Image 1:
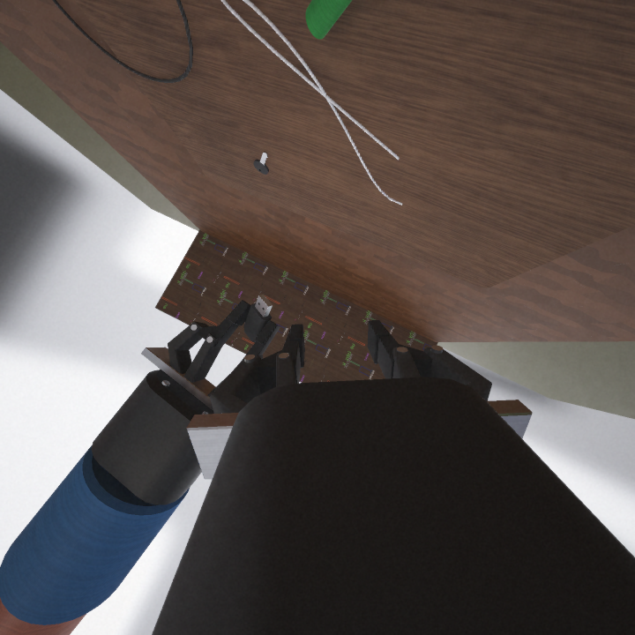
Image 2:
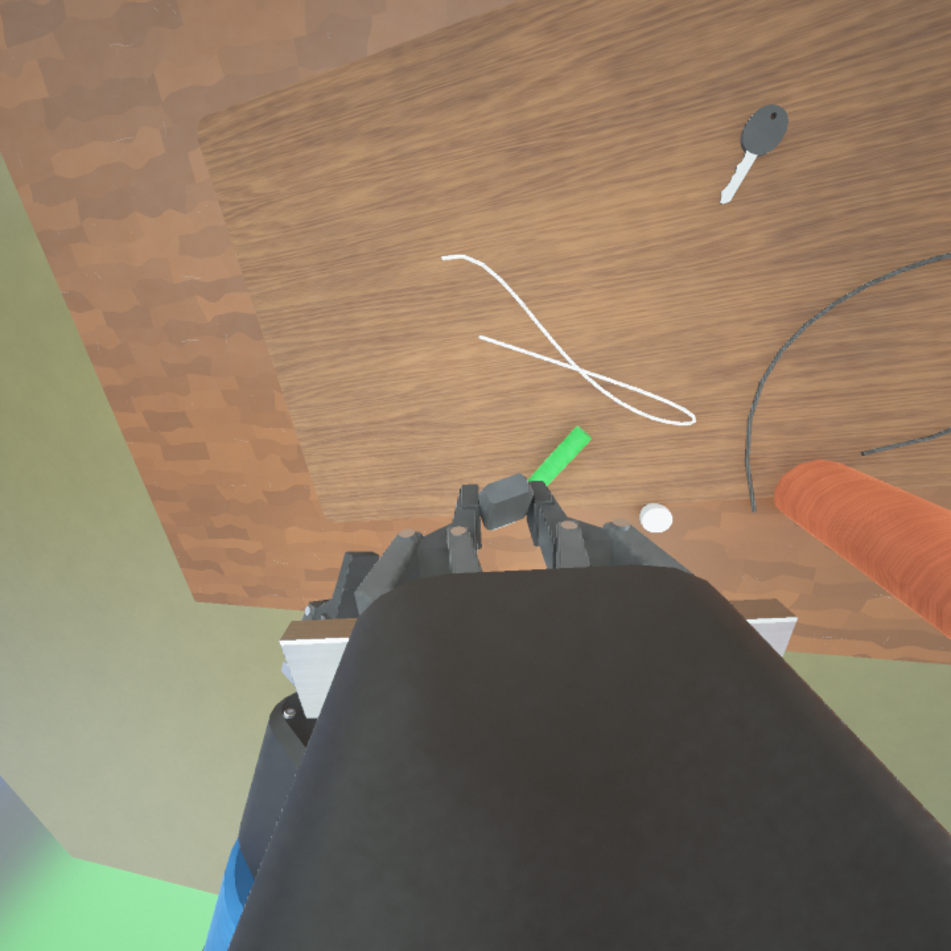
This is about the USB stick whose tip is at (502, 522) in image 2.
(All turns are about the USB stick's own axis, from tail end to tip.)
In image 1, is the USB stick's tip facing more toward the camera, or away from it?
Toward
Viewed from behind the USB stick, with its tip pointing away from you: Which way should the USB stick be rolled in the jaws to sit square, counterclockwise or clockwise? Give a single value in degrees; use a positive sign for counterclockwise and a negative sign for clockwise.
-17
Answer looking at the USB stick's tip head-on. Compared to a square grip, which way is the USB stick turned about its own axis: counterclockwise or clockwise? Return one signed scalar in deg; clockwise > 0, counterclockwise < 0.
17
